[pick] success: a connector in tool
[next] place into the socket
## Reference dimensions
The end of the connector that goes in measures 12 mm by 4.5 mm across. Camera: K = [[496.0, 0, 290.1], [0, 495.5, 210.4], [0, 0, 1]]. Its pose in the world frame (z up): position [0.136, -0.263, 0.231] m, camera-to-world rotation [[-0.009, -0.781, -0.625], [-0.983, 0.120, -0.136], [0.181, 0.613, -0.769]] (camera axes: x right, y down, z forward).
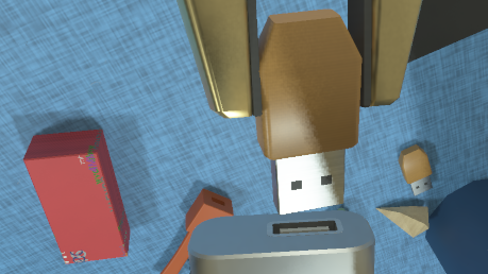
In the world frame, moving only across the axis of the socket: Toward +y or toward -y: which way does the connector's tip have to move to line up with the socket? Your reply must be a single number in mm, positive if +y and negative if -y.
-0.1
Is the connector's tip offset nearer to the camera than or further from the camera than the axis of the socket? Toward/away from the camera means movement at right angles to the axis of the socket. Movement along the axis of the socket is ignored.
nearer
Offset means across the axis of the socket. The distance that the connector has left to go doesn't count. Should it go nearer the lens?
No
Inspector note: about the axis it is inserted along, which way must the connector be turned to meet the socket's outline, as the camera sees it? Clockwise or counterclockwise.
clockwise
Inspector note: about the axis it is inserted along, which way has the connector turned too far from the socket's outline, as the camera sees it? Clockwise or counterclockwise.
counterclockwise
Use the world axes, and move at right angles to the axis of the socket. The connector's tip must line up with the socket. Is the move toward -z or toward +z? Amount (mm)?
4.8 mm -z
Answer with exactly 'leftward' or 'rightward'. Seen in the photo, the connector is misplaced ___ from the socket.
rightward
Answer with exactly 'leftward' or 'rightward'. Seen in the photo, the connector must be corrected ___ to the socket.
leftward
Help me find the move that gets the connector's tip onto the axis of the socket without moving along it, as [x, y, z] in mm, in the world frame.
[-1.4, -0.1, -4.8]
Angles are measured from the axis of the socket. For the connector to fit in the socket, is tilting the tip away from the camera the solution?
No
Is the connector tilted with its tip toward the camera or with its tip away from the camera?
It's tilted 13° with its tip away from the camera.
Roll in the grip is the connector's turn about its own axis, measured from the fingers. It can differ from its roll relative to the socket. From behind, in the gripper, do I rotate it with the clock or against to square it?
against
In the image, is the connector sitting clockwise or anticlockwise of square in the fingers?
clockwise
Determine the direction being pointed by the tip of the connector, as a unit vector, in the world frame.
[-1.00, -0.02, 0.06]
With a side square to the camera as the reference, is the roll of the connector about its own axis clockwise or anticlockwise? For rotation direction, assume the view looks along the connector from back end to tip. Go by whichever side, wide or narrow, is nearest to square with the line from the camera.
anticlockwise
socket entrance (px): (304, 227)
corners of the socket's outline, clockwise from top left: (272, 223), (334, 220), (338, 230), (272, 234)
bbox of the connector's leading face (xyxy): [273, 191, 344, 216]
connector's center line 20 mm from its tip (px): (306, 97)
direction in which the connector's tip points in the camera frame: [0.04, 0.81, 0.58]
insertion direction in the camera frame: [0.04, 0.92, 0.39]
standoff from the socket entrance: 7.0 mm
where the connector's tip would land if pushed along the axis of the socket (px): (309, 238)
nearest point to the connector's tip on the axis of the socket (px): (303, 193)
